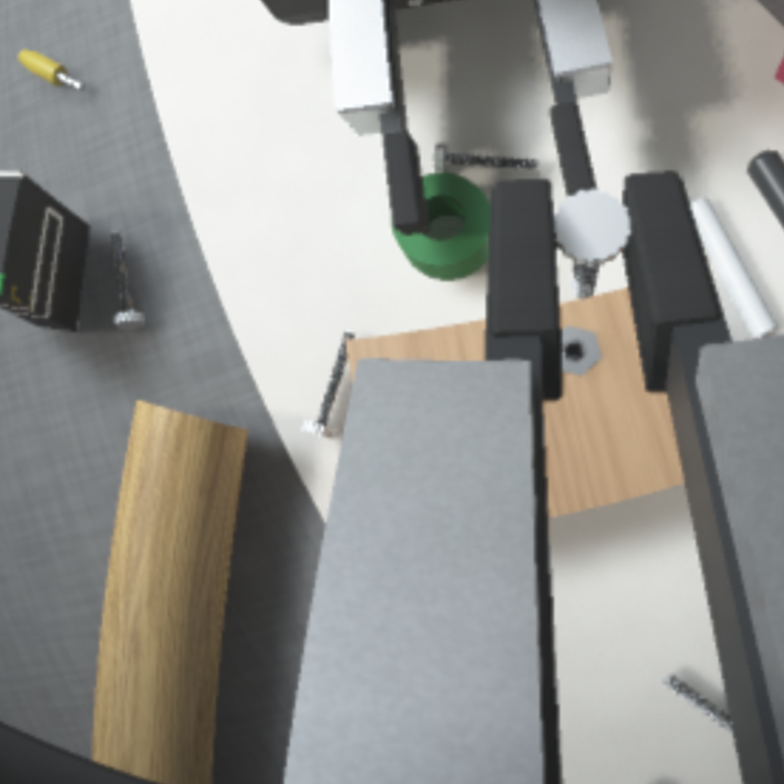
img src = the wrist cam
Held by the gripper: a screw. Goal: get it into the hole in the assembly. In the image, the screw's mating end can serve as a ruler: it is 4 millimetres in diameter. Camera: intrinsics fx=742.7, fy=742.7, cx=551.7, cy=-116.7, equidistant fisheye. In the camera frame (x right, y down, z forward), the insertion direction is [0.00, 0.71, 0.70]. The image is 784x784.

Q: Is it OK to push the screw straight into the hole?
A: Yes. It's lined up and straight, so guide it straight in.
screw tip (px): (583, 288)
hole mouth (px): (574, 350)

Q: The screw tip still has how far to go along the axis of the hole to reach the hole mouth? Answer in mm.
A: Can't tell exactly from nearly end-on: roughly 54 to 74 mm. A look from the side would settle it.
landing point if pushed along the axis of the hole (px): (574, 350)
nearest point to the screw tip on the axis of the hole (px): (583, 288)
